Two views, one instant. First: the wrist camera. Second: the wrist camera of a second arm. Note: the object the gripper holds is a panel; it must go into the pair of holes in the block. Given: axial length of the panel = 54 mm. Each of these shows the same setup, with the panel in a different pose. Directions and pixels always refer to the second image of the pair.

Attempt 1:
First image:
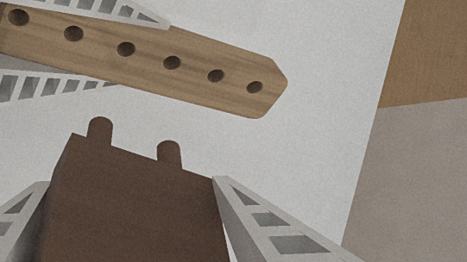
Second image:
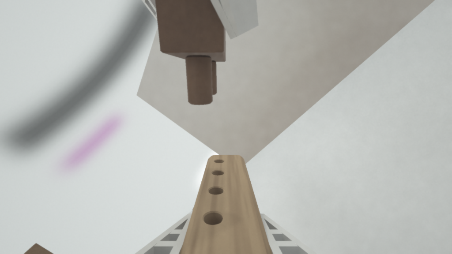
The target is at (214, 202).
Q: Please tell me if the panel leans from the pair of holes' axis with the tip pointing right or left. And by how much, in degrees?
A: 1° right
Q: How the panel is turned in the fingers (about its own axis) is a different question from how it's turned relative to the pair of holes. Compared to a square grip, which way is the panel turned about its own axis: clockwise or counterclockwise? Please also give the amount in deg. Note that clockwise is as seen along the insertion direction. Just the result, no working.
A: 25° clockwise
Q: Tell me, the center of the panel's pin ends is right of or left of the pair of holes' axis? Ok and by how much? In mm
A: 3.6 mm left
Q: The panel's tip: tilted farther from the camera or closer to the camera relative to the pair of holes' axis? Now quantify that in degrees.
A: 8° farther
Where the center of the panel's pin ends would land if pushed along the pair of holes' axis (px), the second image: (207, 221)

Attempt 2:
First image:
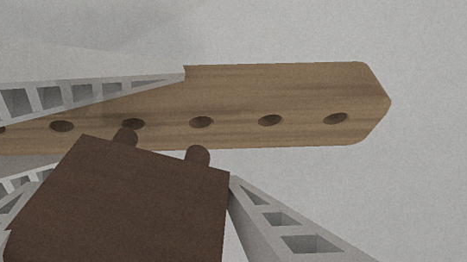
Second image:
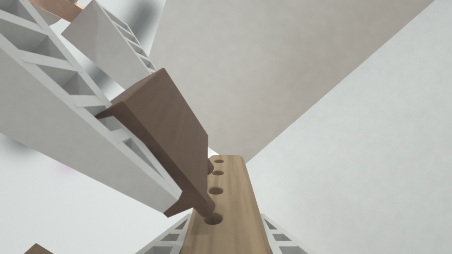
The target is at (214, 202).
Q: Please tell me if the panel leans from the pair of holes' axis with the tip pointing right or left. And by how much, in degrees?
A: 28° right
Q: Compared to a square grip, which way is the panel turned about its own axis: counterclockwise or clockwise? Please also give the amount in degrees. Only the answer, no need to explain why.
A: 5° clockwise
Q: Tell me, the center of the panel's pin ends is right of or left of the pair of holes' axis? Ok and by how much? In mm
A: 3.1 mm left
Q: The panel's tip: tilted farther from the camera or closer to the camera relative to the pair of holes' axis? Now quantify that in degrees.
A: 19° farther
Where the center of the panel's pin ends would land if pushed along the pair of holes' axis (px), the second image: (208, 205)

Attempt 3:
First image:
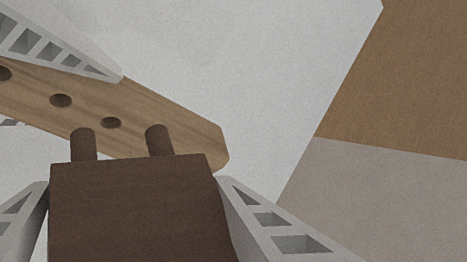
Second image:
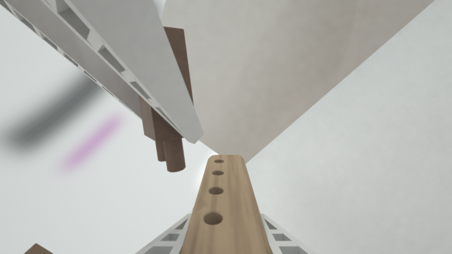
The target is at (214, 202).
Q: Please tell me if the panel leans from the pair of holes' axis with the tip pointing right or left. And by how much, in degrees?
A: 6° right
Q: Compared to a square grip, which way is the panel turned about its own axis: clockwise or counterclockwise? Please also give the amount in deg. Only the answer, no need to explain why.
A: 10° clockwise
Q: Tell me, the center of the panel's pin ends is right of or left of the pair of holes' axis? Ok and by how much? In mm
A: 20.5 mm left
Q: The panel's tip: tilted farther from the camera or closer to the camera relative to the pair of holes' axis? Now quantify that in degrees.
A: 5° closer
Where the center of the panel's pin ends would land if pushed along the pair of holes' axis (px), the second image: (172, 202)

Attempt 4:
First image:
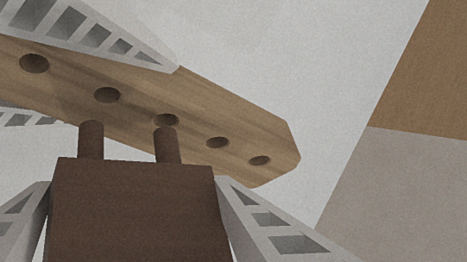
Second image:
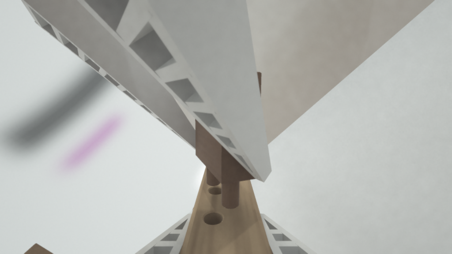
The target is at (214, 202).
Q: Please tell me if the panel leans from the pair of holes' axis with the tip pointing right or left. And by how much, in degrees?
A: 1° left
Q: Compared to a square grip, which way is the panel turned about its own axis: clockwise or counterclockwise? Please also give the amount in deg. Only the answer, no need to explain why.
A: 16° clockwise
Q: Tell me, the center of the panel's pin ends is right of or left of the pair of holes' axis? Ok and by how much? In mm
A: 2.9 mm right
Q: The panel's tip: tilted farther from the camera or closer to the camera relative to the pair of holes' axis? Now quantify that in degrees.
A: 3° closer
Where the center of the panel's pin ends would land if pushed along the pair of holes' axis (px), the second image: (220, 203)

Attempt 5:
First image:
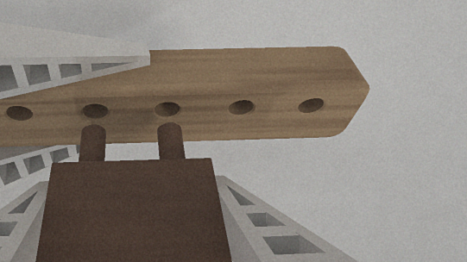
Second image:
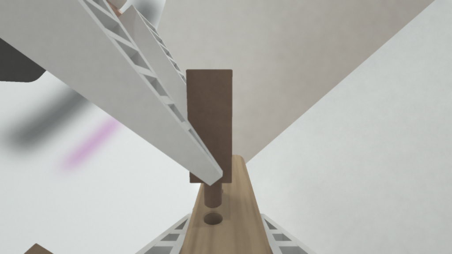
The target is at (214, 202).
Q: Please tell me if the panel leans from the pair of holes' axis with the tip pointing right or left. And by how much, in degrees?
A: 0°
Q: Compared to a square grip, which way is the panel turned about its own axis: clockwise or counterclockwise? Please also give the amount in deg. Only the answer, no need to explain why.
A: 0°
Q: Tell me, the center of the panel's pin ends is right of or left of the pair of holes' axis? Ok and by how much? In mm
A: 0.0 mm
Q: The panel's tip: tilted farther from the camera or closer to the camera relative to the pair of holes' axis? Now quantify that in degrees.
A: 0°
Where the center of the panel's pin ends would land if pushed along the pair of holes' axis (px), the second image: (214, 202)

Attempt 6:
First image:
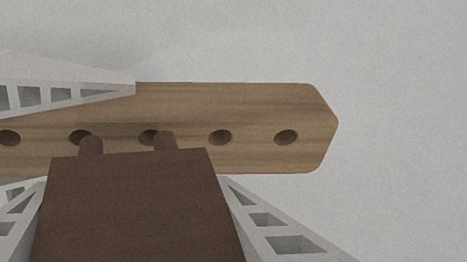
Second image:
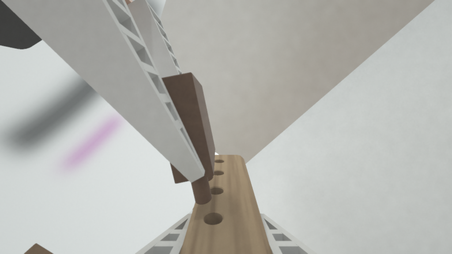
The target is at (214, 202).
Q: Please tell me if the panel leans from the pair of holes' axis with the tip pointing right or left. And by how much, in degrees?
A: 11° right
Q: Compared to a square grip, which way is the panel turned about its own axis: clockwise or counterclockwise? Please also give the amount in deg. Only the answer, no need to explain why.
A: 0°
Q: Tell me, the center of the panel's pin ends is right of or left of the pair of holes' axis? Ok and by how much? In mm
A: 4.5 mm left
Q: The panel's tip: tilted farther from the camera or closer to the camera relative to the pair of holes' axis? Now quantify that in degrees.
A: 3° closer
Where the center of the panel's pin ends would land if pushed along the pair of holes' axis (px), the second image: (205, 197)
